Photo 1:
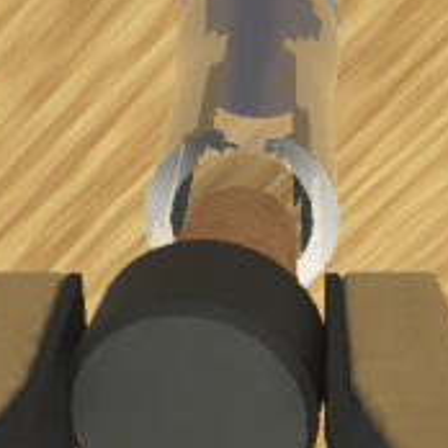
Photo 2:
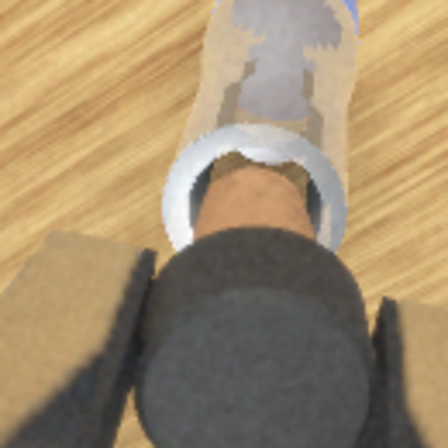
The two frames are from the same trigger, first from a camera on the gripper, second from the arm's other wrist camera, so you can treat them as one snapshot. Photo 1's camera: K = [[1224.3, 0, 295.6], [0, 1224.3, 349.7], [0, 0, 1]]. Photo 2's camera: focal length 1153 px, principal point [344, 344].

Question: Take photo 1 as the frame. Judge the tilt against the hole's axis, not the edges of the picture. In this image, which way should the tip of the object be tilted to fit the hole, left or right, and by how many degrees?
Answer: Left, 5 degrees

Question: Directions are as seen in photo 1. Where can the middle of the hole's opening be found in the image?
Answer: [241, 220]

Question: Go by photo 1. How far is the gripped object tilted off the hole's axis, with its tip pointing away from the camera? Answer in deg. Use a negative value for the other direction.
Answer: 0

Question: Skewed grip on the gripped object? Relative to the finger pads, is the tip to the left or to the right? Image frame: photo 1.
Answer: right

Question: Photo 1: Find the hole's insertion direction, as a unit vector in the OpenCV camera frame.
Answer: [0.00, -0.50, 0.86]

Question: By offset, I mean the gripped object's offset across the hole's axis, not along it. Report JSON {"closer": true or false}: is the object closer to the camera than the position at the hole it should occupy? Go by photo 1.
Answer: {"closer": false}

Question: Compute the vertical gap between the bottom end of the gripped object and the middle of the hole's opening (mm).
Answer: 3.1

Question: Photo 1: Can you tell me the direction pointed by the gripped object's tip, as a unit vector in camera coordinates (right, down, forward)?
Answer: [0.08, -0.49, 0.87]

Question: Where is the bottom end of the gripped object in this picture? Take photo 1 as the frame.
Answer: [242, 237]

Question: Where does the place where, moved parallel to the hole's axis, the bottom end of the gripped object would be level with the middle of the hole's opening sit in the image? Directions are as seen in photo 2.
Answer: [255, 206]

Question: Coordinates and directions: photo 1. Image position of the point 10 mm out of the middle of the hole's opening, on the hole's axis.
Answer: [238, 257]

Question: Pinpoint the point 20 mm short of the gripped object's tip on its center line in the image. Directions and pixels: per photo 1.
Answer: [218, 317]

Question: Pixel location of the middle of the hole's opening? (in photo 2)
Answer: [254, 212]

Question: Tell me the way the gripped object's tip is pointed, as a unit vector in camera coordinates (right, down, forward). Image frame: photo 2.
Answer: [-0.08, -0.53, 0.85]

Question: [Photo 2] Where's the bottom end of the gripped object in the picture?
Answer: [253, 216]

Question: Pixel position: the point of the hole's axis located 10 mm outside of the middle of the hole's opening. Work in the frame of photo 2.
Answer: [249, 246]

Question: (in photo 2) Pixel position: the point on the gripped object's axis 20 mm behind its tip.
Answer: [254, 296]

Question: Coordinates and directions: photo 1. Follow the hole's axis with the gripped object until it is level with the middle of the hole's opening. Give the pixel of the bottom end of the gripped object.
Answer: [243, 226]
